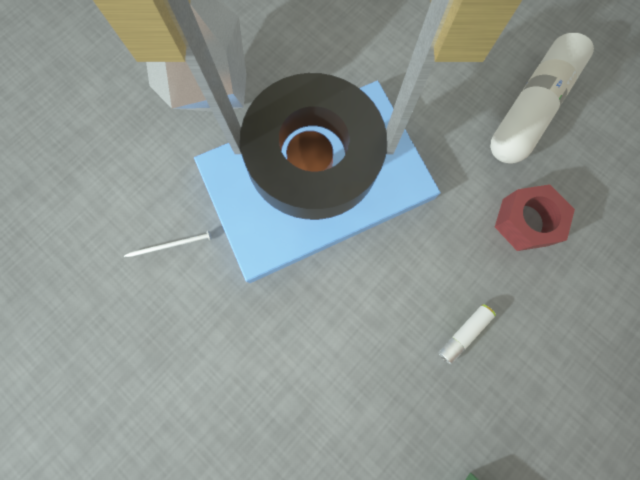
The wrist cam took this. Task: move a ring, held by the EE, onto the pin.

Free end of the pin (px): [309, 152]
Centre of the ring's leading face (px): [313, 155]
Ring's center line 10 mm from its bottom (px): [313, 146]
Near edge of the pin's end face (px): [310, 174]
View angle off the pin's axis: 25 degrees
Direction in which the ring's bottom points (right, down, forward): [-0.04, 0.20, 0.98]
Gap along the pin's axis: 11.9 mm
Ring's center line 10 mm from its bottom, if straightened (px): [312, 146]
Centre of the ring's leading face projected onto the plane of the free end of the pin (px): [313, 165]
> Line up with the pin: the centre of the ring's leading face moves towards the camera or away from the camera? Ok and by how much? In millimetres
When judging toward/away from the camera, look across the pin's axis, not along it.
7.6 mm away
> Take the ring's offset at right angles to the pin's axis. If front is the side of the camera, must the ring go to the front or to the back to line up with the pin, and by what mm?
To the back, 7.6 mm.
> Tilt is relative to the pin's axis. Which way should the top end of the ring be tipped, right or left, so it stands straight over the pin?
It should be tipped left.
